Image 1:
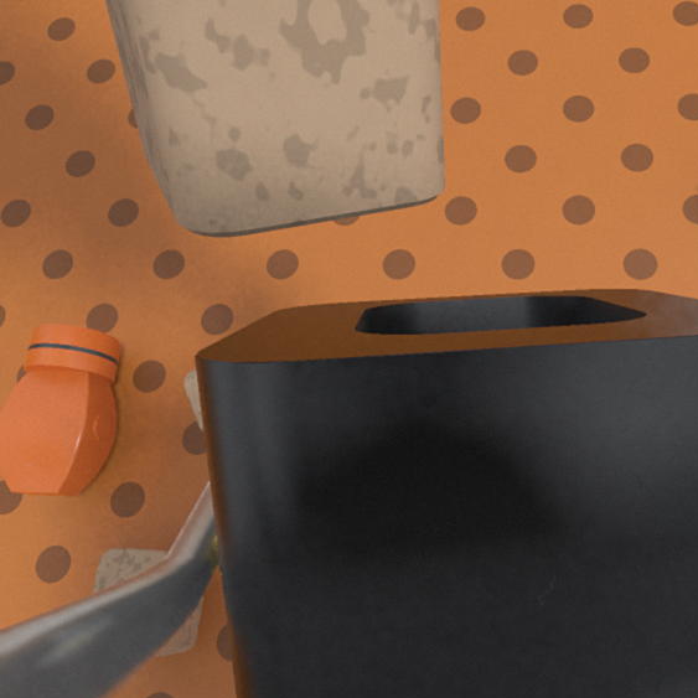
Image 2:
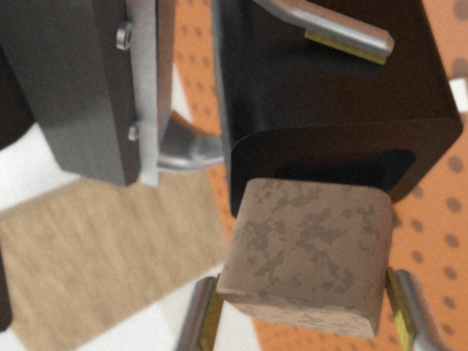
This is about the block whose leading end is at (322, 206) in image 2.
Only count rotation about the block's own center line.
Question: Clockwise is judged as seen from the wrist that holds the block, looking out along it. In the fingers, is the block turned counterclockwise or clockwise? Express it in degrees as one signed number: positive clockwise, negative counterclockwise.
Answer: -11
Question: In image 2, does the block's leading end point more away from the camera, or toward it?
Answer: Away
